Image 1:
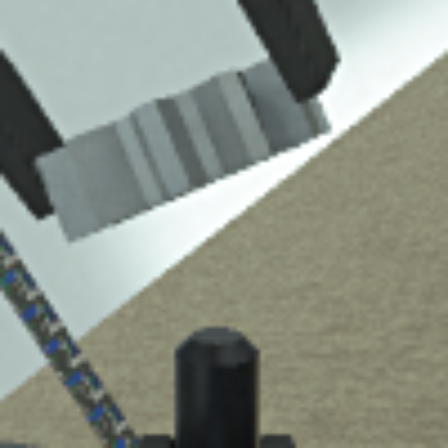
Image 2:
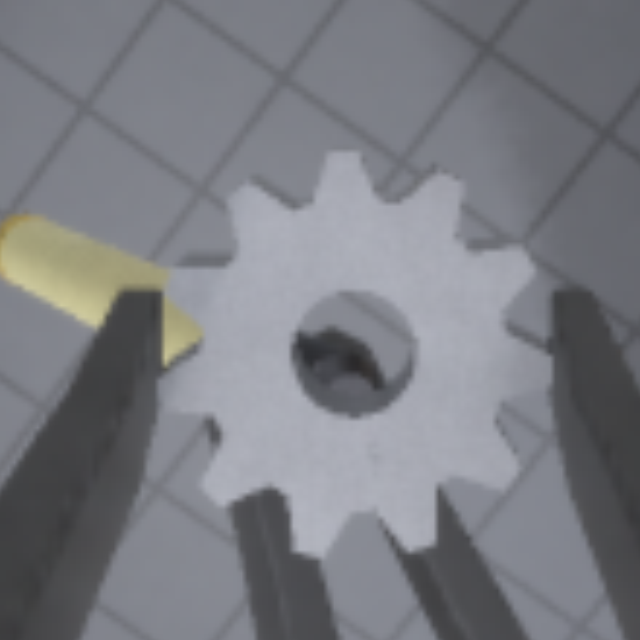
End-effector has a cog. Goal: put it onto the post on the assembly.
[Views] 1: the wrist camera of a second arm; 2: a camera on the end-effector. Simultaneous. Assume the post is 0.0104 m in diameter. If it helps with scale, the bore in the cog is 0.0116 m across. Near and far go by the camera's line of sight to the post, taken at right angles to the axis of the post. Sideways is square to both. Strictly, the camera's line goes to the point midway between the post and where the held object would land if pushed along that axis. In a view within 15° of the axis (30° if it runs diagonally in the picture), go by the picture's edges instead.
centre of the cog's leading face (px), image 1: [200, 187]
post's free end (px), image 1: [216, 335]
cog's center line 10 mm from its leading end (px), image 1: [171, 116]
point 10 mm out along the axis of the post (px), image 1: [216, 255]
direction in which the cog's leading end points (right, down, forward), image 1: [0.39, 0.92, -0.08]
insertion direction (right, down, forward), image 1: [0.00, 0.99, 0.14]
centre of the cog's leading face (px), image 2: [354, 334]
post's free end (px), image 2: [349, 404]
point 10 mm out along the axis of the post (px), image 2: [390, 424]
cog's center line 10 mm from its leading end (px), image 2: [354, 351]
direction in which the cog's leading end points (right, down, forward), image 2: [0.01, 0.10, 0.99]
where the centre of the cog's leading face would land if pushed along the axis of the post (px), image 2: [291, 309]
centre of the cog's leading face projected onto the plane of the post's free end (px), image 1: [201, 304]
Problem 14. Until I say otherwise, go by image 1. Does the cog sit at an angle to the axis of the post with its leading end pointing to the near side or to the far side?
near side
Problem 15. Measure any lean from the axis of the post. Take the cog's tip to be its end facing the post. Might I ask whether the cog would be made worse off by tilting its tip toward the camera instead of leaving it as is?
Yes
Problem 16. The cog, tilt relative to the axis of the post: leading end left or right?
right
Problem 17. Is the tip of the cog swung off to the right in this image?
Yes.
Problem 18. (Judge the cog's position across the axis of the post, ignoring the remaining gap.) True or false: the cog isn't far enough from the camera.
False
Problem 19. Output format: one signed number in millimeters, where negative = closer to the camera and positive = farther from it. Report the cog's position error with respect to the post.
12
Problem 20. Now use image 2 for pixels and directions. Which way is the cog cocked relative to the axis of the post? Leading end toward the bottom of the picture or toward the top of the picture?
up
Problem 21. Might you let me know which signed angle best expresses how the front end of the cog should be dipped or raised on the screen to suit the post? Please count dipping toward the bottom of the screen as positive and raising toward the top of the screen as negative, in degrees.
+9°
